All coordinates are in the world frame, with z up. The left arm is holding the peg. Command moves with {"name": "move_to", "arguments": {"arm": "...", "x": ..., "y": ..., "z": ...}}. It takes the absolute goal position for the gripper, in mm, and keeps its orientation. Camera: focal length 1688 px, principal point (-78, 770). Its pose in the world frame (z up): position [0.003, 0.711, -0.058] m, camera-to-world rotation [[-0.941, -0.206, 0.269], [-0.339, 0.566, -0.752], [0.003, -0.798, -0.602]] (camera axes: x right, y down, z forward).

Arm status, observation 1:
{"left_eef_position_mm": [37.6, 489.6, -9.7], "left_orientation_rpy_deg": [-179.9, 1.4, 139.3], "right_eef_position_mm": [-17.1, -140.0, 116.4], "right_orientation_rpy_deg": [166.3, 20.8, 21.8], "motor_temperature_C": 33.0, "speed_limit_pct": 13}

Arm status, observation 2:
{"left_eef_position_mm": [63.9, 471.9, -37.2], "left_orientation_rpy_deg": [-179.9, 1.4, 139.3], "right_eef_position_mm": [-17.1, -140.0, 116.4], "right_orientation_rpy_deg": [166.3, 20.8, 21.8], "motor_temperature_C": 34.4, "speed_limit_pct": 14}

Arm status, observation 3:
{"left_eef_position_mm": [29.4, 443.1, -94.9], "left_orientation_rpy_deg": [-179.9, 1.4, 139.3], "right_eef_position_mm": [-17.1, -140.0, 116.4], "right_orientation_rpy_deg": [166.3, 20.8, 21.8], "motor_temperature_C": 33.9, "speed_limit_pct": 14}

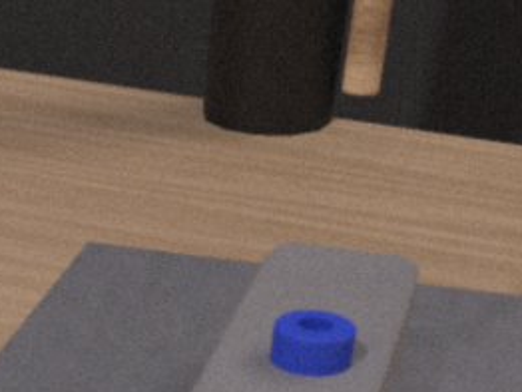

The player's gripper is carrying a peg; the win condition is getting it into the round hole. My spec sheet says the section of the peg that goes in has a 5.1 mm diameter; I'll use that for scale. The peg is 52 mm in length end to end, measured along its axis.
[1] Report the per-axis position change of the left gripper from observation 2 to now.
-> [-34.5, -28.8, -57.7]
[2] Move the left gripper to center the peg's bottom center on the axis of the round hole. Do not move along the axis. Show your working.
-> Now at [29.4, 443.1, -94.9]
Move by [0.8, 5.8, 0.0]
x: 29.4 + 0.8 = 30.2
y: 443.1 + 5.8 = 448.9
z: -94.9 + 0.0 = -94.9
So: {"name": "move_to", "arguments": {"arm": "left", "x": 30.2, "y": 448.9, "z": -94.9}}
